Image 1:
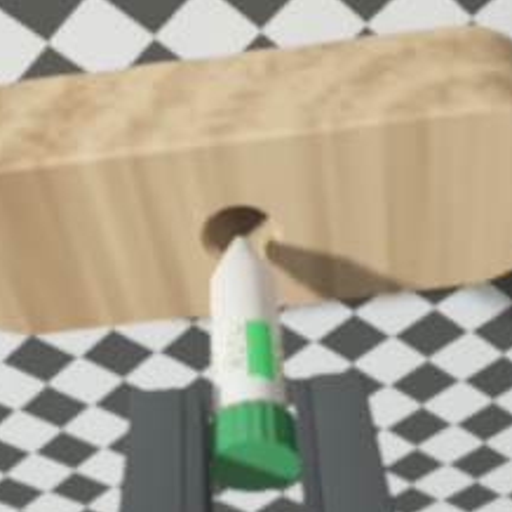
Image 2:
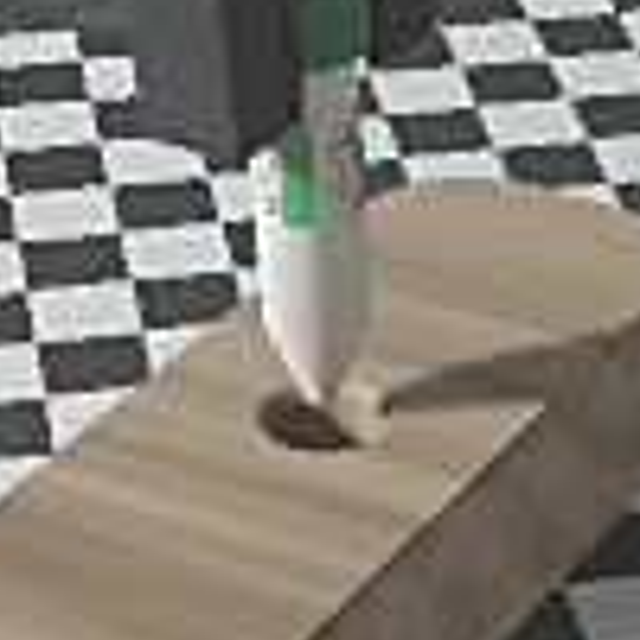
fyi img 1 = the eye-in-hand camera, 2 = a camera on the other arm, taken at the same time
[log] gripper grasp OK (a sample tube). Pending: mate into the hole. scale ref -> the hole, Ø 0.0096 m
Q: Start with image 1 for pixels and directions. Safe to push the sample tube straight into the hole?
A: Yes. It's lined up and straight, so slide it straight in.

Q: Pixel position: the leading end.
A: [241, 242]

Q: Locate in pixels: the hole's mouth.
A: [241, 235]

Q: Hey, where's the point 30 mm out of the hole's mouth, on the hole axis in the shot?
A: [250, 406]

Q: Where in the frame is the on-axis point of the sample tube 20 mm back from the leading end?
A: [247, 351]

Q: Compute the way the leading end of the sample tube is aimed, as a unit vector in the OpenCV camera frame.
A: [-0.06, -0.78, 0.62]

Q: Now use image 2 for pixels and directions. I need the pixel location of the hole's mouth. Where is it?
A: [324, 415]

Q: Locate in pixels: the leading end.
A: [323, 400]

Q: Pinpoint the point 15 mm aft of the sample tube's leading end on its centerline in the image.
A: [312, 239]

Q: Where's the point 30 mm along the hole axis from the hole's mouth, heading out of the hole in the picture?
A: [304, 83]

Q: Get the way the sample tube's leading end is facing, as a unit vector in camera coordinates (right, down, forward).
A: [-0.02, 0.79, 0.62]

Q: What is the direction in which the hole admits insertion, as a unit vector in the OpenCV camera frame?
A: [-0.02, 0.79, 0.62]

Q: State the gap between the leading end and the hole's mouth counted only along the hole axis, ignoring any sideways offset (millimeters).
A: 1.5 mm

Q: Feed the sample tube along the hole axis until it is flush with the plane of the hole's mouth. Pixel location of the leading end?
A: [324, 415]

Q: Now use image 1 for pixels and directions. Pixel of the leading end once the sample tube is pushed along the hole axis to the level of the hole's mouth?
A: [241, 235]

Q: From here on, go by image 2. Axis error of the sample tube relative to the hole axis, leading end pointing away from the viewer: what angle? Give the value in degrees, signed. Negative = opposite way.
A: 0
